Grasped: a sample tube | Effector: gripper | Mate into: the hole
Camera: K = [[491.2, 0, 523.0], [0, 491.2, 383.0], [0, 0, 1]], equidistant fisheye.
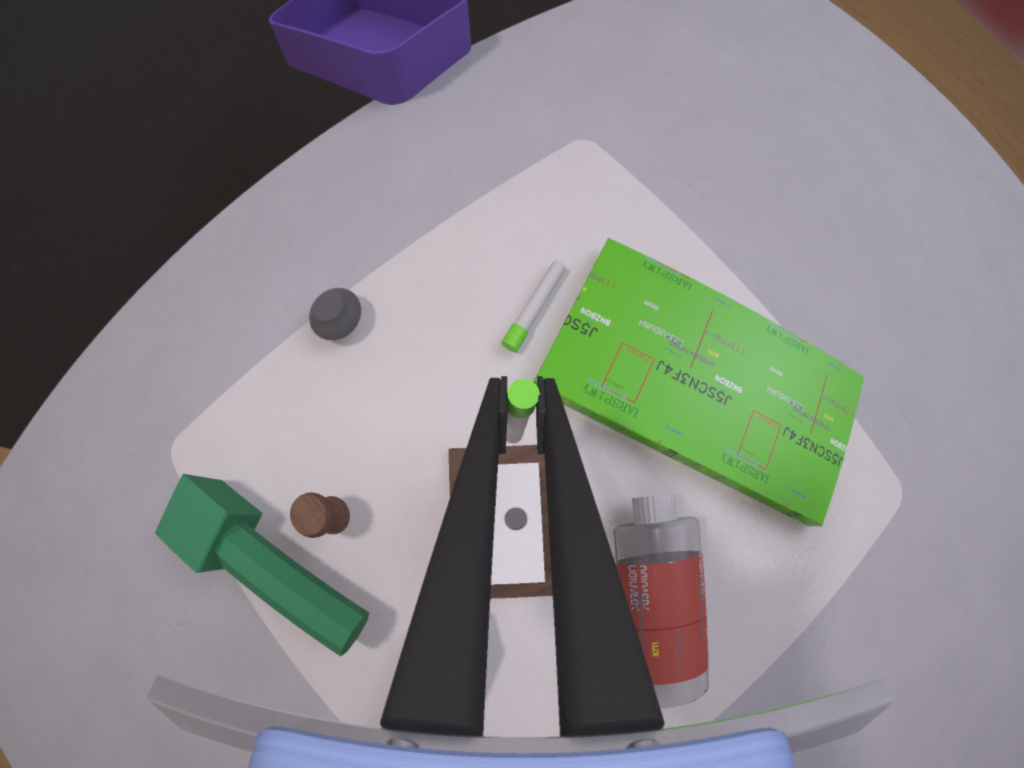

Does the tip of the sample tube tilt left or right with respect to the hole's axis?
Left
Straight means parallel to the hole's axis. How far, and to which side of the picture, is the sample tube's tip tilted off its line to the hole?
4.0° to the left
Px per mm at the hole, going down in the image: 2.4
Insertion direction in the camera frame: [-0.01, 0.25, 0.97]
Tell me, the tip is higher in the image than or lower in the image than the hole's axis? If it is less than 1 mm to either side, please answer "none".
Higher
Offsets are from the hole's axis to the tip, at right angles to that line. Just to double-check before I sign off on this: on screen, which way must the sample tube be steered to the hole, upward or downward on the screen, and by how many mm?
Downward, 35 mm
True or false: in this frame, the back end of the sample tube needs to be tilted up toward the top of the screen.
False
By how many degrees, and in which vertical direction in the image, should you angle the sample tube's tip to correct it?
4.6° up
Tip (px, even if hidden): x=512, y=434
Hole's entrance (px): x=515, y=519
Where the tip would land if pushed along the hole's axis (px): x=513, y=435
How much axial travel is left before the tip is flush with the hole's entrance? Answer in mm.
Hard to tell when looking along the axis: about 0 to 13 mm. A side view would settle it.
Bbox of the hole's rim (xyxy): [504, 507, 527, 530]
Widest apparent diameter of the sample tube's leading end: 18 px
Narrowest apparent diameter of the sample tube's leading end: 17 px
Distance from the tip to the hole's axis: 35 mm
